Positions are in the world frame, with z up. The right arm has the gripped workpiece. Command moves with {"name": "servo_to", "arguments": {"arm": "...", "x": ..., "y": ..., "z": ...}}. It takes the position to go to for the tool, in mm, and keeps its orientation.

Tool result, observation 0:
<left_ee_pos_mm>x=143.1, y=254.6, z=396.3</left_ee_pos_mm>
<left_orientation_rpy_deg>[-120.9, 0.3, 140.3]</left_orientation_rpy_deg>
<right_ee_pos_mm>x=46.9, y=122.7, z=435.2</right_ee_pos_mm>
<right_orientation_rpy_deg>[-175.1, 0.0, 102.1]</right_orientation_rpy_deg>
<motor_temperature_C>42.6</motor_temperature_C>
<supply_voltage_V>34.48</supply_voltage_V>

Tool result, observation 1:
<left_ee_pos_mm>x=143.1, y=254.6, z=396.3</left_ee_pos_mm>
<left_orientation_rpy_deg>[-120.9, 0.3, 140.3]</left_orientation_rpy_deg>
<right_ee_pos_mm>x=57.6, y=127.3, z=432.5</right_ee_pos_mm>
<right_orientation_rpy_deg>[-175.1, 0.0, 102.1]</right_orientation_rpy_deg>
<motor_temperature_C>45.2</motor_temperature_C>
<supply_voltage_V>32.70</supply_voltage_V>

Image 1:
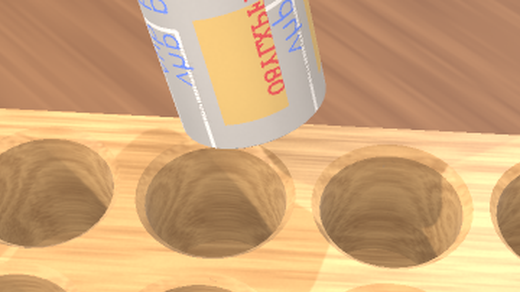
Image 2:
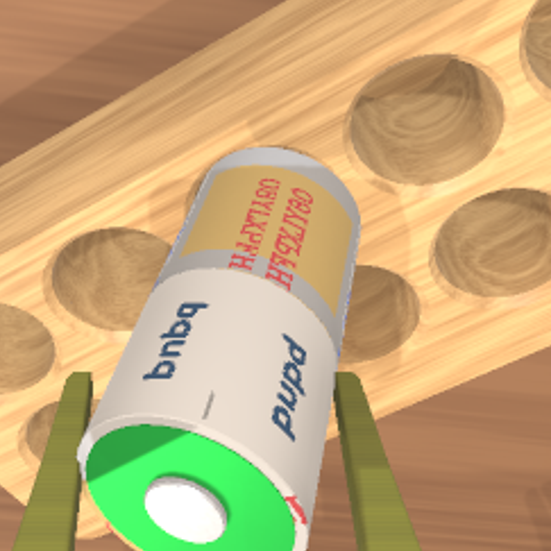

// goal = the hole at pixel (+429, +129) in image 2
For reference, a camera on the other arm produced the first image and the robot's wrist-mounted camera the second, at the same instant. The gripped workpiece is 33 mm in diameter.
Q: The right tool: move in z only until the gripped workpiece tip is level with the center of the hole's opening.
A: {"name": "servo_to", "arguments": {"arm": "right", "x": 57.6, "y": 127.3, "z": 415.2}}

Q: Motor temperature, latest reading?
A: 45.2 C
